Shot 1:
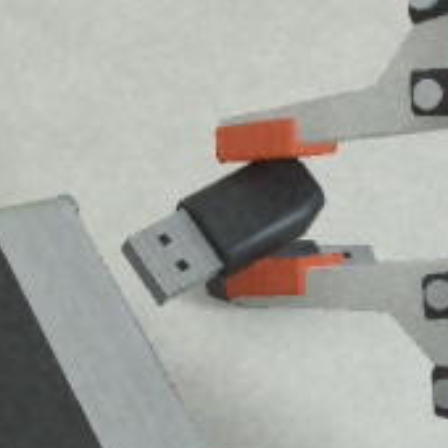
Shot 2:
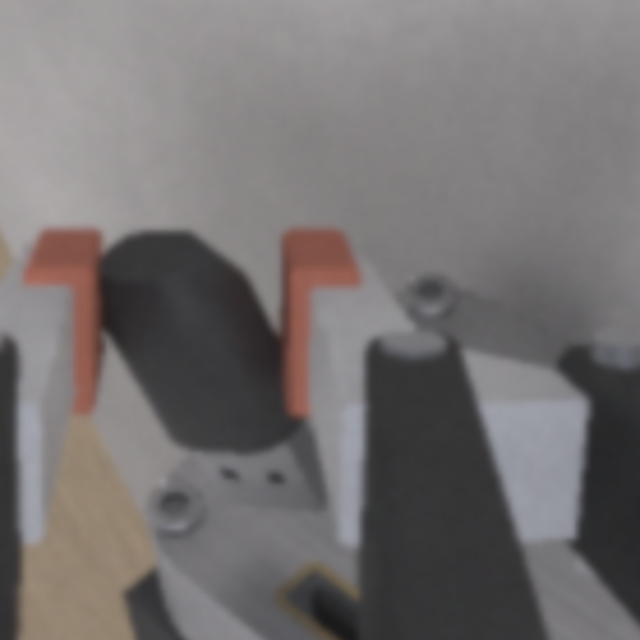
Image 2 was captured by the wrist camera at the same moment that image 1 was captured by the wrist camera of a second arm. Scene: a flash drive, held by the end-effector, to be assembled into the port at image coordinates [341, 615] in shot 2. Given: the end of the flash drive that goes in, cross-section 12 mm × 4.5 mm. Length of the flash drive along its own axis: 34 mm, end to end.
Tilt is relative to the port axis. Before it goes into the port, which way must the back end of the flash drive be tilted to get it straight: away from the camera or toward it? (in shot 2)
The back end must be tilted 5° toward the camera.
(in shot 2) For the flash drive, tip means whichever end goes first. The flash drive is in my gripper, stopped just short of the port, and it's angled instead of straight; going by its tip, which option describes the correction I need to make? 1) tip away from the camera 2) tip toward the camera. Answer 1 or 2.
1
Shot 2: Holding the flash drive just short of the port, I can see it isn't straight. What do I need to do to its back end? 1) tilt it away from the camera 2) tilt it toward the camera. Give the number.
2
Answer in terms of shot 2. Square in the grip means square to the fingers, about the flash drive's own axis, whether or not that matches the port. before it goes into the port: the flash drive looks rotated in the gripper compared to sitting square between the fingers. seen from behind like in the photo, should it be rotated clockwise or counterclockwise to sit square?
counterclockwise
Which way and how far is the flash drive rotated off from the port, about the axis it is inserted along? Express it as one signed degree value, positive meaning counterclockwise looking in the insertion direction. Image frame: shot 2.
+24°
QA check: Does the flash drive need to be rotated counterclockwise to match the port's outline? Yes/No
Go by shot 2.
No
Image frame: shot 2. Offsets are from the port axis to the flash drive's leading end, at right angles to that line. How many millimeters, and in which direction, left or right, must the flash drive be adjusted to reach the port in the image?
5 mm, right
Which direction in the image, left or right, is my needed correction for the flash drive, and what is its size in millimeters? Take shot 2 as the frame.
Right, 5 mm
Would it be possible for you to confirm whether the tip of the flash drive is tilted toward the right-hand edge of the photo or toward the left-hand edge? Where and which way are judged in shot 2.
It is tilted toward the right-hand edge.
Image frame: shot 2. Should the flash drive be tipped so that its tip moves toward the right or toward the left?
Its tip should move toward the left.
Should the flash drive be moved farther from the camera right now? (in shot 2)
No
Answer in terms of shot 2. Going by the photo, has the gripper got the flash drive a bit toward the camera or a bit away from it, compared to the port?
A bit away from the camera, 9 mm.
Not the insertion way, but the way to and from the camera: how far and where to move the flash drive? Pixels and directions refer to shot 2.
9 mm closer to the camera
